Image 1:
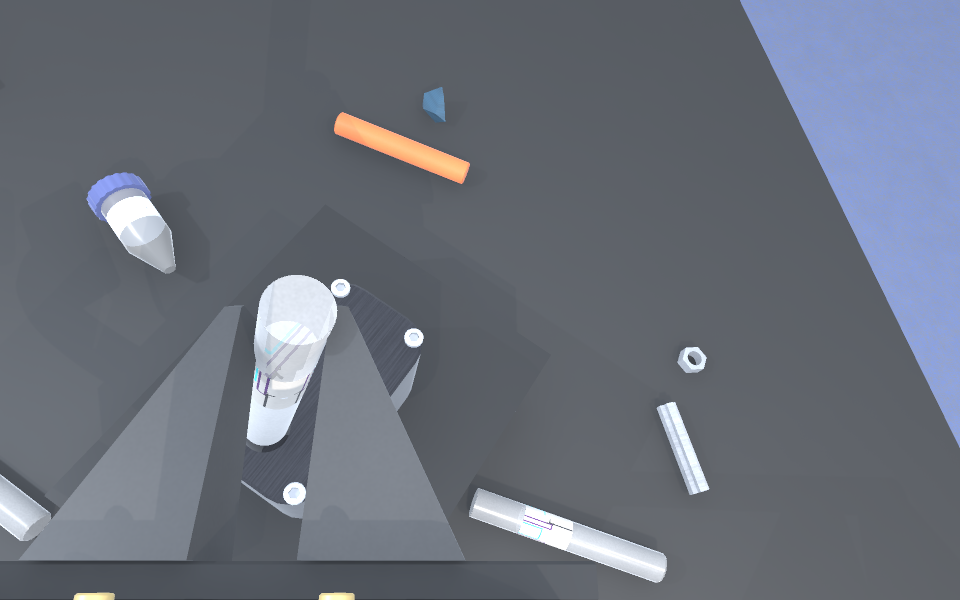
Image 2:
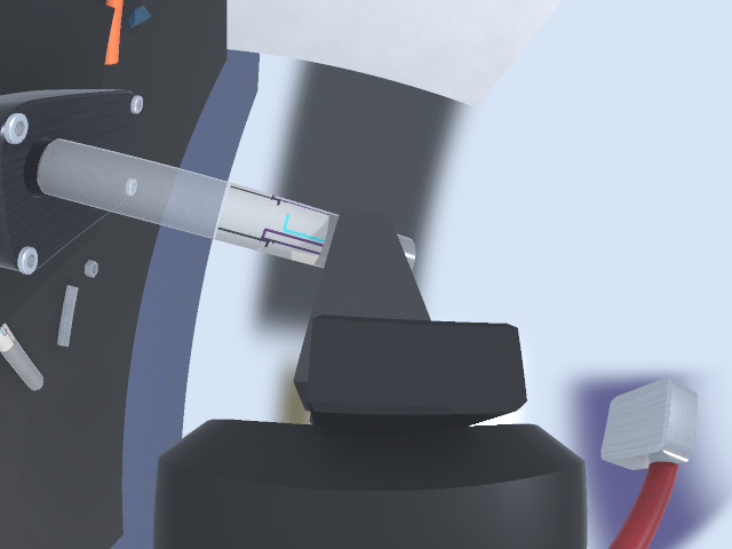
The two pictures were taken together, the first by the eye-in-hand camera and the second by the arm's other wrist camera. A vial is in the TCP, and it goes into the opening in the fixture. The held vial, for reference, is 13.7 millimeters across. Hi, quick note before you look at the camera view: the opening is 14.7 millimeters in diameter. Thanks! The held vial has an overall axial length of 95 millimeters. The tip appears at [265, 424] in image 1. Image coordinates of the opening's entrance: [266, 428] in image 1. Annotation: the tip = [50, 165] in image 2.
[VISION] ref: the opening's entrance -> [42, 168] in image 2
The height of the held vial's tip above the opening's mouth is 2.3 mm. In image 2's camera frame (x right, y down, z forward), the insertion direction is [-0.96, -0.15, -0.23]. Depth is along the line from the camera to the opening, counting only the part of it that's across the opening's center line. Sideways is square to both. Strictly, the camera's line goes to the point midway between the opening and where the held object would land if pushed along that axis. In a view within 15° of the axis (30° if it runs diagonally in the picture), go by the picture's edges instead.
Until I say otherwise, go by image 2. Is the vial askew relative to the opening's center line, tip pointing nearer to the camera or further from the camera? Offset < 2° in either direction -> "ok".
Nearer

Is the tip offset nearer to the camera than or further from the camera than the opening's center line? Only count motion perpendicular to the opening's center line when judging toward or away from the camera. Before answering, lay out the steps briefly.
Image 2: tip at [50, 165], opening at [42, 168]
Image 1: tip at [265, 424], opening at [266, 428]
Let g be the gap along the axis, d the offset away from image 2's camera, and s the offset downward in image 2
s ≈ -0.7 mm
In image 2 it looks 2.2 mm out along the axis: 0.76 g + 0.65 d = 2.2
In image 1 it looks 0.6 mm across the axis (right is positive): 1.0 d + 0.08 s = 0.6
Solving: g = 2.3 mm, d = 0.7 mm
Final answer: Further
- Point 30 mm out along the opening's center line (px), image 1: [251, 404]
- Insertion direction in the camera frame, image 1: [-0.17, 0.41, 0.90]
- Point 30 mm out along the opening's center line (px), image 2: [140, 177]
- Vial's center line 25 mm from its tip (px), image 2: [135, 187]
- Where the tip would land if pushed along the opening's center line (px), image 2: [44, 165]
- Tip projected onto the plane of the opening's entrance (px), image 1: [266, 425]
